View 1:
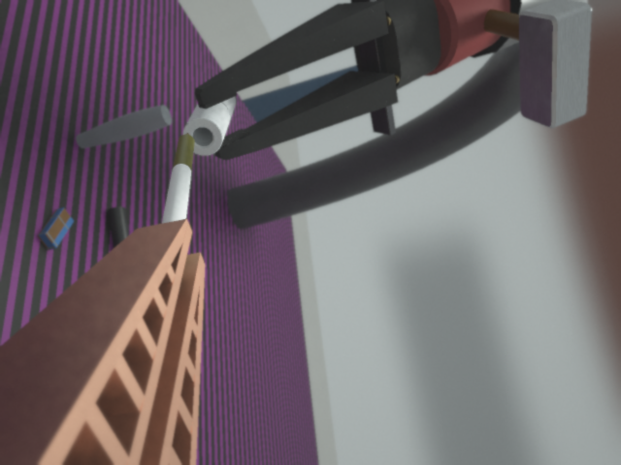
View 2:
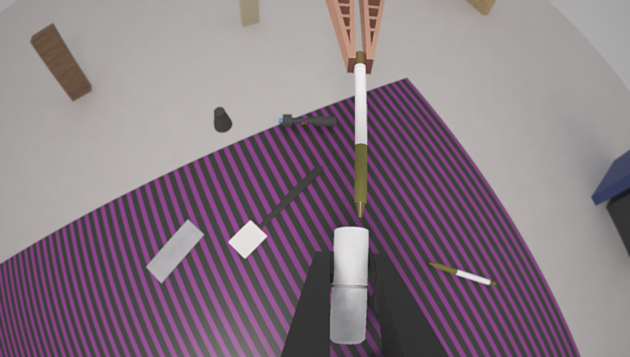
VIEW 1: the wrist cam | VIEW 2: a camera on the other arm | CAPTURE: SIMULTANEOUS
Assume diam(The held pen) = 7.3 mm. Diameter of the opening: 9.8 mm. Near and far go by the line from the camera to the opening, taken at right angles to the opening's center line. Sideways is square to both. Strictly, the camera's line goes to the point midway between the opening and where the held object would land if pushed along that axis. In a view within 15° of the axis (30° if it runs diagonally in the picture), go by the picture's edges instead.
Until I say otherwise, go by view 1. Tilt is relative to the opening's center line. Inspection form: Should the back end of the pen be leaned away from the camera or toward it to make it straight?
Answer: The back end should be leaned 5° away from the camera.

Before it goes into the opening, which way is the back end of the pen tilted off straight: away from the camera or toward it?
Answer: The back end is tilted 5° toward the camera.

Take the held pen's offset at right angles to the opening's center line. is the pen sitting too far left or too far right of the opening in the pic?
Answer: too far left

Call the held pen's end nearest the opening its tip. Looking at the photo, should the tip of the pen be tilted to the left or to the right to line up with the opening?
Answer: To the right.

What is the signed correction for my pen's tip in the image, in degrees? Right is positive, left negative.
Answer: 6°

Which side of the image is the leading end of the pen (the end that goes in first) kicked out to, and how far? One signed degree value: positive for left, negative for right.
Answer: 6°

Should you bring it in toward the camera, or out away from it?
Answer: Out away from it

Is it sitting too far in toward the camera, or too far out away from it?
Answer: Too far in toward the camera
